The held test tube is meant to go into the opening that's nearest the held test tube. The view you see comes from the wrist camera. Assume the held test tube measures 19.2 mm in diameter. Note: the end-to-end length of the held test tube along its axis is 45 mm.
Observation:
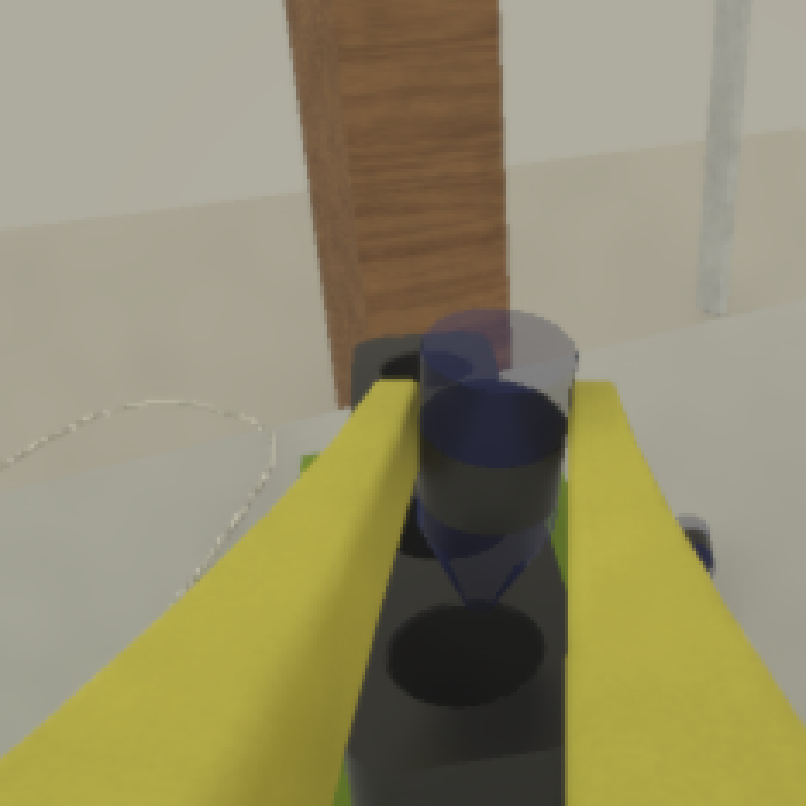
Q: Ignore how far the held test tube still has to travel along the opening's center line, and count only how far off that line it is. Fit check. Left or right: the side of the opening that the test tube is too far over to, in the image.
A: Right
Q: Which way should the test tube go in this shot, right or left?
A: It should go left.
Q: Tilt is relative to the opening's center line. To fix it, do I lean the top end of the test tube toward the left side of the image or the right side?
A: Left side
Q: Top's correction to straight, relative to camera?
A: 10° away from the camera.
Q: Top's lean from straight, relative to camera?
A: 10° toward the camera.
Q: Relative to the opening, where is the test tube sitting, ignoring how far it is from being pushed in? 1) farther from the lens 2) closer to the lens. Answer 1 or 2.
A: 1
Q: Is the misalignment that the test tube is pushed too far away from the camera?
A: Yes
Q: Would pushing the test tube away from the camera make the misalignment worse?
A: Yes
